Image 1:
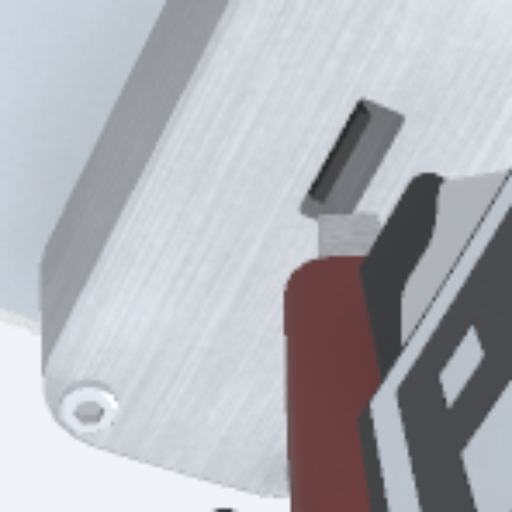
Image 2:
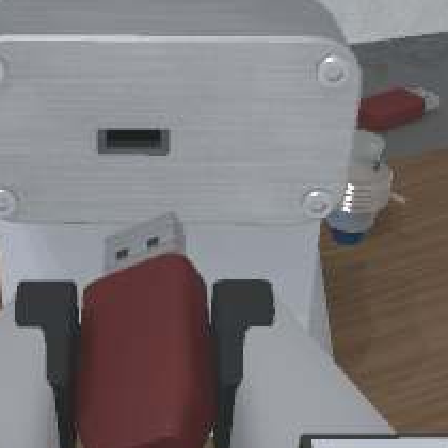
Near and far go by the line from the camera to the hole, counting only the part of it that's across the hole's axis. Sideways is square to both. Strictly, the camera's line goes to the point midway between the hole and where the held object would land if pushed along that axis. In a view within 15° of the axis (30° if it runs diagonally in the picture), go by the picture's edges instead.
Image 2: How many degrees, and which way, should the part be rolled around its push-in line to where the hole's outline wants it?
28.5° clockwise.
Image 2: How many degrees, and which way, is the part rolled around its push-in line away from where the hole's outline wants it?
28.5° counterclockwise.
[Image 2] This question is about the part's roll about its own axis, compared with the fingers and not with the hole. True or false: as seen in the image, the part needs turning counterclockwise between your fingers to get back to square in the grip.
False
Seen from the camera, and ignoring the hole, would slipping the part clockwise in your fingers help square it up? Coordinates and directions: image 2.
Yes
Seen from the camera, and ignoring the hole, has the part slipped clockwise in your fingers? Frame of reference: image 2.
No
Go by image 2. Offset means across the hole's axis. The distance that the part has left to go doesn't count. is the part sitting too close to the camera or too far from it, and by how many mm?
too far from the camera, 5.0 mm
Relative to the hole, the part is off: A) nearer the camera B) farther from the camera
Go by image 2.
B
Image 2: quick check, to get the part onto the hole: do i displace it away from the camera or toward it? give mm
toward the camera, 5.0 mm
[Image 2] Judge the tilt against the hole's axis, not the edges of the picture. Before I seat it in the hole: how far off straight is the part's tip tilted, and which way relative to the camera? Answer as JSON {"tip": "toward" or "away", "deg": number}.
{"tip": "toward", "deg": 9.8}
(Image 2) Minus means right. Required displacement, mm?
2.3 mm
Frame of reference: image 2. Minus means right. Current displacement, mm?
-2.3 mm
